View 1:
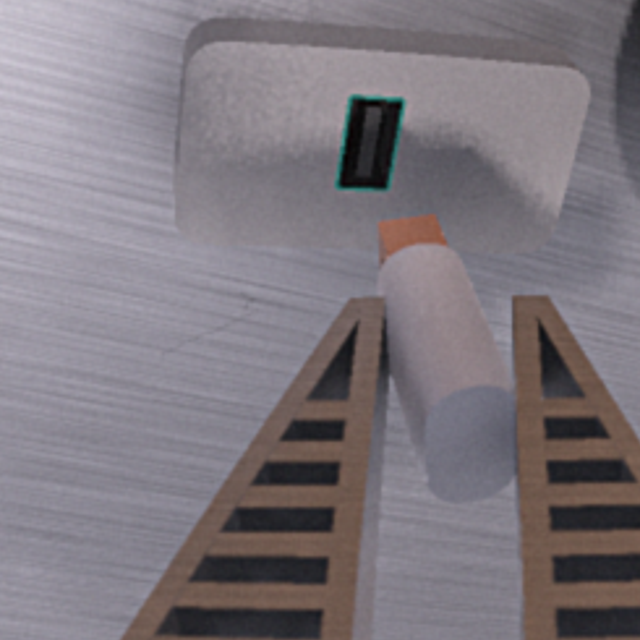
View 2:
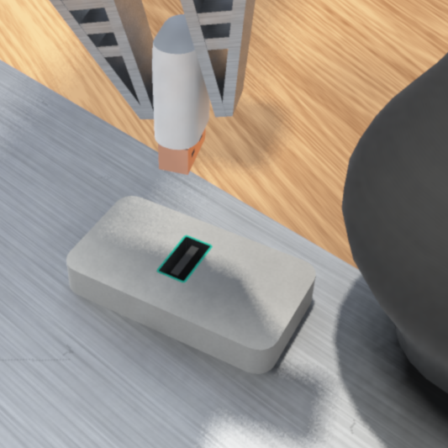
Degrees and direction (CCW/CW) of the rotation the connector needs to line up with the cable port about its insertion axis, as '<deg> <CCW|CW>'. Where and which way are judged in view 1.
12 CW
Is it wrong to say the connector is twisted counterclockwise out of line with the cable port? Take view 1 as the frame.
No
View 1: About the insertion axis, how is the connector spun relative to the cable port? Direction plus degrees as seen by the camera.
CCW 12°
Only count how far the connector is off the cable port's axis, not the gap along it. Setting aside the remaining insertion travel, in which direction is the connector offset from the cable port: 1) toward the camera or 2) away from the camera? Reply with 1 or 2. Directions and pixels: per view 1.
1
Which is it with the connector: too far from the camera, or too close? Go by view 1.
Too close to the camera, 1.4 mm.
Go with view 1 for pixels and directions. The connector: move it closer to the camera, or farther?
Farther
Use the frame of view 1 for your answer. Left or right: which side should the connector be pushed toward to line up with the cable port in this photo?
right
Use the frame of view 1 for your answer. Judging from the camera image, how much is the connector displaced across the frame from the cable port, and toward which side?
0.9 mm toward the left
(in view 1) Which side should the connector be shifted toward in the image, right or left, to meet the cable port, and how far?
Right, 0.9 mm
